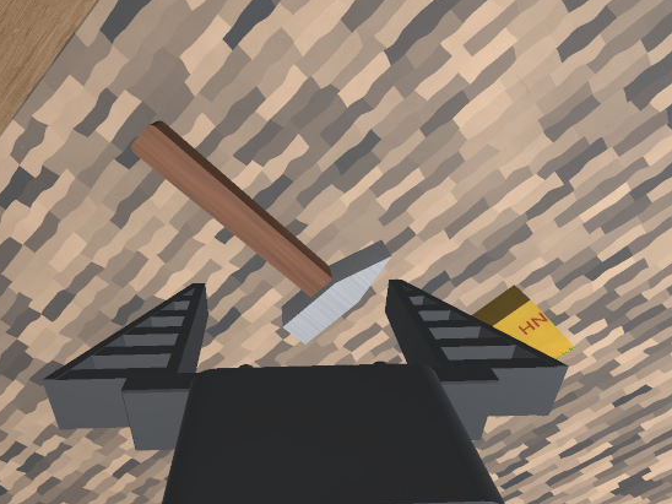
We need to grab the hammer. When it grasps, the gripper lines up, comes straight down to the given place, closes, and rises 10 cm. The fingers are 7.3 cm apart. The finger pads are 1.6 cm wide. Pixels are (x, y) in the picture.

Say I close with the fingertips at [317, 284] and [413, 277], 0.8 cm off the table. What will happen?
A finger hits the hammer on the way in.
